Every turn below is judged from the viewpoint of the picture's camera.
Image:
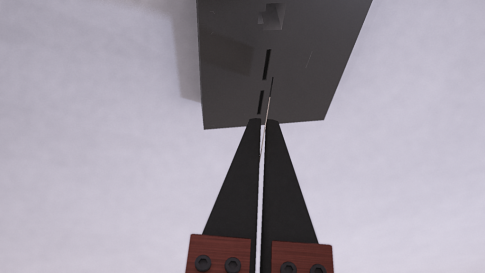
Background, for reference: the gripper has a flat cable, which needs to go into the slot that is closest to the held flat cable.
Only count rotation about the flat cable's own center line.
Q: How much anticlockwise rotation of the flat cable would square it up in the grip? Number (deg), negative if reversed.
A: 0
